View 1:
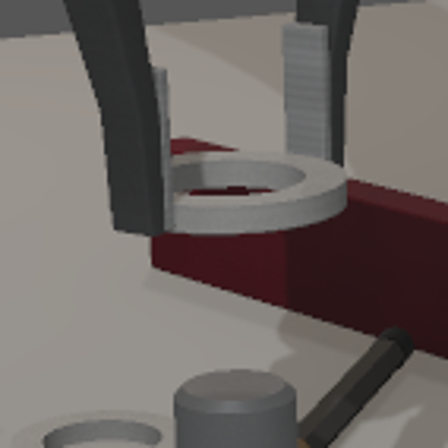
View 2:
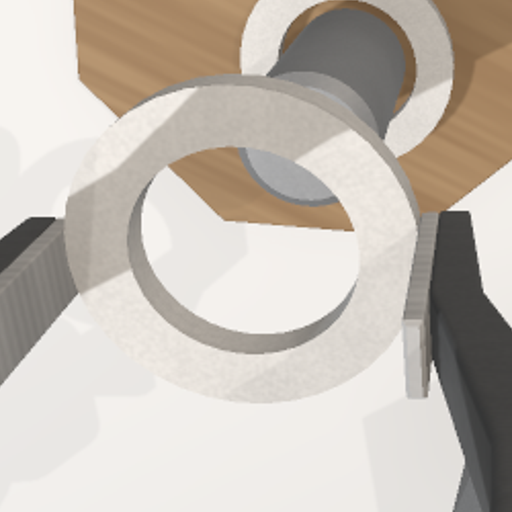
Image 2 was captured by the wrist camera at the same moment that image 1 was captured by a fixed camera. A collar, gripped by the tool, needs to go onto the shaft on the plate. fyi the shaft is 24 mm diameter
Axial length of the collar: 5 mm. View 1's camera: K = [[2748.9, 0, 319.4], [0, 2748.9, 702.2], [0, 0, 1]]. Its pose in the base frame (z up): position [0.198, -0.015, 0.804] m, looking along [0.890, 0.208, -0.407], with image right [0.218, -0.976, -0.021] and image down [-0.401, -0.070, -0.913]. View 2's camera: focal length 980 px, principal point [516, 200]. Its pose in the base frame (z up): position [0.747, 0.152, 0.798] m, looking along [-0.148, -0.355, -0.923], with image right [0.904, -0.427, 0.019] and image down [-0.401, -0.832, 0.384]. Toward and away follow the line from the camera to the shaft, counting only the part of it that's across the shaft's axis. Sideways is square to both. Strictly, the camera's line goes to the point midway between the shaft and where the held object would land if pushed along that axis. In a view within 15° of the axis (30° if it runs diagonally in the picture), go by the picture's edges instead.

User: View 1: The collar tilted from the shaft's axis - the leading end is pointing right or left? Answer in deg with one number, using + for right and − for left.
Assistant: 0

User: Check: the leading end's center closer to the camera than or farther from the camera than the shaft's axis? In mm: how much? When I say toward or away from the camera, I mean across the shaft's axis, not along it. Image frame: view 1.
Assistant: Closer, 0.9 mm
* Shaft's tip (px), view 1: [234, 384]
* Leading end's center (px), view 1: [228, 205]
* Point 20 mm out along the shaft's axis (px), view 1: [231, 284]
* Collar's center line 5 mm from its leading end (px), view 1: [227, 178]
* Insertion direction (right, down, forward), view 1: [0.02, 0.91, 0.41]
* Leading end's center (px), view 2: [253, 237]
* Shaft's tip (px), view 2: [305, 144]
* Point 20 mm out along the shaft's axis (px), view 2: [281, 189]
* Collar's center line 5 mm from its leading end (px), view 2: [244, 254]
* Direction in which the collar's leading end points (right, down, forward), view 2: [-0.02, -0.39, 0.92]
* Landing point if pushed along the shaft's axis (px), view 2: [302, 148]
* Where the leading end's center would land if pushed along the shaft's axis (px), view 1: [234, 386]
